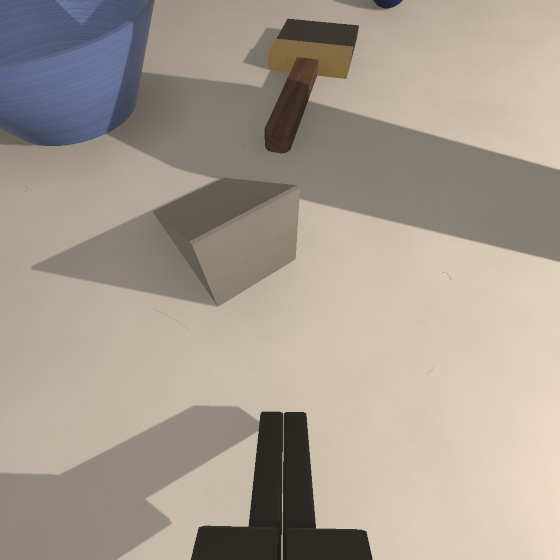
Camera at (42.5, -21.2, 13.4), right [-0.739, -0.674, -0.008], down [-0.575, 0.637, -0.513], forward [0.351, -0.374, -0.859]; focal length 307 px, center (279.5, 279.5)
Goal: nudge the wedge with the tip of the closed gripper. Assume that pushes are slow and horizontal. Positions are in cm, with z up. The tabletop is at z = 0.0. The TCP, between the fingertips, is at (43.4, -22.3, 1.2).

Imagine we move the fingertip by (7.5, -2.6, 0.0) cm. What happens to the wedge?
It slides, and turns clockwise by about 20° (seen from above).
